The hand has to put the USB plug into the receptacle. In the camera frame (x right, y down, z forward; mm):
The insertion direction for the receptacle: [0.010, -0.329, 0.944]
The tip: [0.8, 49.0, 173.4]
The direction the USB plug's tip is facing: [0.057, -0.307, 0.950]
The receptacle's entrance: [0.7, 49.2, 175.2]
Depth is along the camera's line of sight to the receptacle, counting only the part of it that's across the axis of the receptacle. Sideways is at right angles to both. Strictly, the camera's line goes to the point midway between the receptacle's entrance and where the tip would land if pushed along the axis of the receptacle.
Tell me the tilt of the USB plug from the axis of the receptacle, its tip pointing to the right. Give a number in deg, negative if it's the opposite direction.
2.7
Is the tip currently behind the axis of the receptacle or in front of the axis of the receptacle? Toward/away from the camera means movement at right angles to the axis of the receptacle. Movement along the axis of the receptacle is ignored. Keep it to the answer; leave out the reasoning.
in front
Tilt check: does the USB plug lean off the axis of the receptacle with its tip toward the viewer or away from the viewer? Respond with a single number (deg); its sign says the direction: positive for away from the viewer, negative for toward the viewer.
1.2
